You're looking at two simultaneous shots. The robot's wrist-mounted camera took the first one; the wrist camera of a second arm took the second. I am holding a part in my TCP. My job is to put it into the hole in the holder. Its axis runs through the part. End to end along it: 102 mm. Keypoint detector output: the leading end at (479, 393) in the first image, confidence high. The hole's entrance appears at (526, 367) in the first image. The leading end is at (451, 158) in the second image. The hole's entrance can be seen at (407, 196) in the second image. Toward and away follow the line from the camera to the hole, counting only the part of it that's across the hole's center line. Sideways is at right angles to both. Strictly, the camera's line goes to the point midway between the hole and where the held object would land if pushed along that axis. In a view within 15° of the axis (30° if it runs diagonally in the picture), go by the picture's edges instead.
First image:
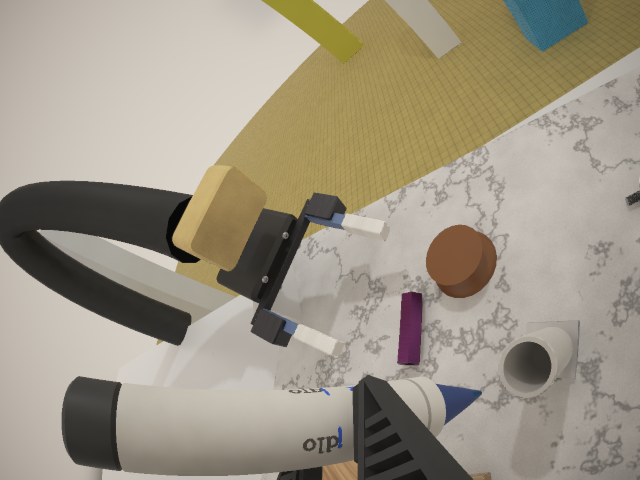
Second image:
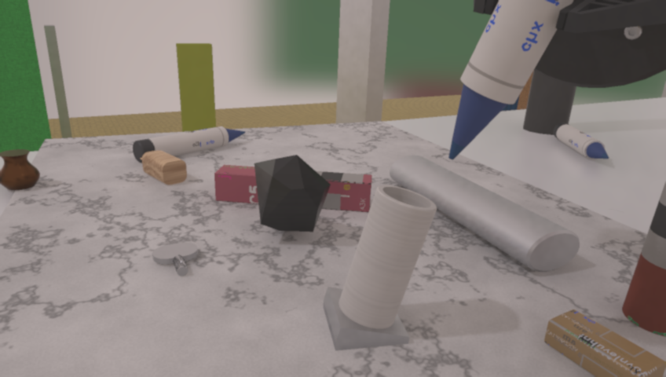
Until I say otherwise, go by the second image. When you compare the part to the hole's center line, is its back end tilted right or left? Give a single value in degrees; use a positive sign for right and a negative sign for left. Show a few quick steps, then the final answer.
Leading end at (451, 158)
30 mm back along its center line: (496, 72)
If it were straight, that would be at (485, 66)
The difference has a component of 11.9 px right
At about 3.44 px/mm, that's 11.9 / 3.44 = 3.5 mm
Its back end leans asin(3.5 / 30) = 7° that way, so its leading end points left
Answer: 7

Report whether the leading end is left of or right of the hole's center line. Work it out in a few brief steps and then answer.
Leading end at (451, 158), hole at (407, 196)
Gap along the axis ≈ 18.7 mm
Pushed straight in, it lands at (431, 210)
Its miss has a component of 27.6 px right
Scale that way ≈ 2.97 px/mm
Offset = 27.6 / 2.97 = 9.3 mm
Answer: Right

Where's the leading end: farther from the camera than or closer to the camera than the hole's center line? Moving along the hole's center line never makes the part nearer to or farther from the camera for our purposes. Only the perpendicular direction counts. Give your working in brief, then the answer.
The second image: leading end at (451, 158), hole at (407, 196)
The first image: leading end at (479, 393), hole at (526, 367)
Let g be the gap along the axis, d the offset away from the second image's camera, and s the offset to the right in the second image
s ≈ 9.3 mm
In the second image it looks 16.4 mm out along the axis: 0.97 g + 0.25 d - 0.01 s = 16.4
In the first image it looks -1.2 mm across the axis (down is positive): 0.88 d + 0.47 s = -1.2
Solving: g = 18.6 mm, d = -6.3 mm
Answer: Closer

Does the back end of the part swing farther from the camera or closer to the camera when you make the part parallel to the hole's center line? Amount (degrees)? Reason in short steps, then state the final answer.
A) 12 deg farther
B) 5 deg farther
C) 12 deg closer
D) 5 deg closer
If it were straight, the part would be seen about 81° from end-on
It's seen about 69° from end-on
Its back end leans 81 - 69 = 12° closer to the camera, so its leading end points farther from the camera
Answer: A
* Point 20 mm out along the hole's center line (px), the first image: (509, 378)
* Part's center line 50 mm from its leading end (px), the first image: (331, 425)
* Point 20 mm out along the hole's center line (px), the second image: (426, 143)
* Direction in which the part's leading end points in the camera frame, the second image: [-0.32, 0.80, 0.50]
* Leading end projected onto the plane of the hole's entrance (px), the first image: (499, 381)

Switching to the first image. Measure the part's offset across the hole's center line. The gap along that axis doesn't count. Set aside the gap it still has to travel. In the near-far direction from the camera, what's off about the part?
It's too far from the camera.

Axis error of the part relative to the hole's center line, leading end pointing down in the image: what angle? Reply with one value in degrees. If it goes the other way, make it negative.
8

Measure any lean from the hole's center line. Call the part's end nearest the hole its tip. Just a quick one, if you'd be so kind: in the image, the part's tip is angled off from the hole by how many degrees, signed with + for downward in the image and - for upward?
+8°
